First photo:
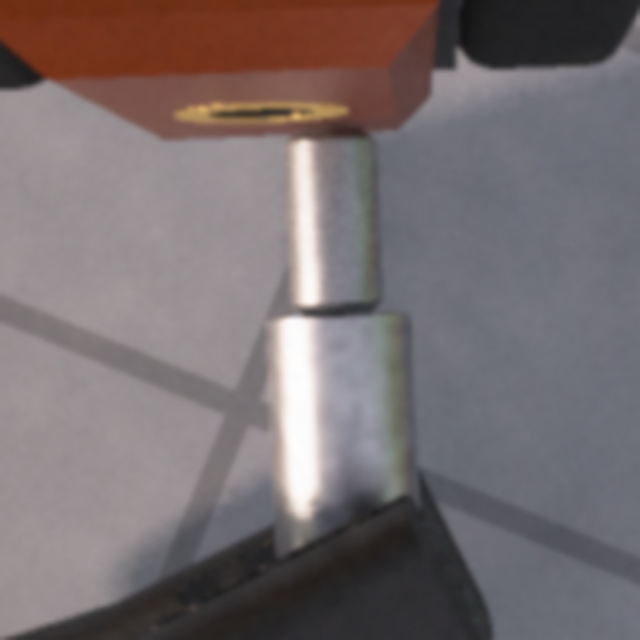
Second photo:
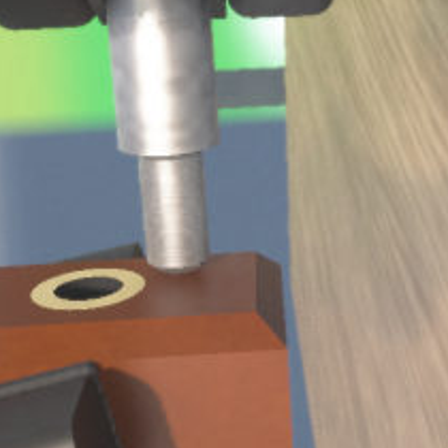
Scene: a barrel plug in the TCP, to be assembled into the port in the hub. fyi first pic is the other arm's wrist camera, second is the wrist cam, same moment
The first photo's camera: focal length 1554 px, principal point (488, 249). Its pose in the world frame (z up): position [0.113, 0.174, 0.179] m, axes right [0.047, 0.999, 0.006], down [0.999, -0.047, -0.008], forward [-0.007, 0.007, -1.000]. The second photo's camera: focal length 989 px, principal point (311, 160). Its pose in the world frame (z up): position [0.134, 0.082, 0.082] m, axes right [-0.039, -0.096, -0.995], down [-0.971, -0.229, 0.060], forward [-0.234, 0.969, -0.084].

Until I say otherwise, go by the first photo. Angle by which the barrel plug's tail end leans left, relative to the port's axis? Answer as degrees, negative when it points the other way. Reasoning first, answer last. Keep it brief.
Tip at (329, 129)
20 mm back along its center line: (345, 468)
If it were straight, that would be at (345, 468)
The difference has a component of 0.0 px right
At about 17.06 px/mm, that's 0.0 / 17.06 = 0.0 mm
Its tail end leans asin(0.0 / 20) = 0° that way
Answer: 0
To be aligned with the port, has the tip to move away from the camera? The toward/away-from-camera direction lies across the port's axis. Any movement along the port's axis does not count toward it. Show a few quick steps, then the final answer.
The first photo: tip at (329, 129), port at (262, 112)
The second photo: tip at (179, 266), port at (88, 288)
Let g be the gap along the axis, d the offset away from the first photo's camera, and s the offset to the right in the first photo
s ≈ 3.8 mm
In the first photo it looks 1.1 mm out along the axis: 0.99 g + 0.11 d = 1.1
In the second photo it looks 7.9 mm across the axis (right is positive): 0.96 d + 0.26 s = 7.9
Solving: g = 0.3 mm, d = 7.2 mm
Answer: No
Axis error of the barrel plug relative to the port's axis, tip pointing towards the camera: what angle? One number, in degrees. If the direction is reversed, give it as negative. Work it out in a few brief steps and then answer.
If it were straight, the barrel plug would be seen about 85° from end-on
It's seen about 85° from end-on
Its tail end leans 85 - 85 = 0°
Answer: 0
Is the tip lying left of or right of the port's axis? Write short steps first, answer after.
Tip at (329, 129), port at (262, 112)
Gap along the axis ≈ 0.4 mm
Pushed straight in, it lands at (329, 123)
Its miss has a component of 66.8 px right
Scale that way ≈ 17.79 px/mm
Offset = 66.8 / 17.79 = 3.8 mm
Answer: Right
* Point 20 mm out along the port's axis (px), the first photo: (278, 482)
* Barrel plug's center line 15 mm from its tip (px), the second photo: (166, 97)
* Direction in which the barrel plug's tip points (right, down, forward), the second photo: [0.04, 0.97, 0.23]
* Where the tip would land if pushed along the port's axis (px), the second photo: (179, 270)
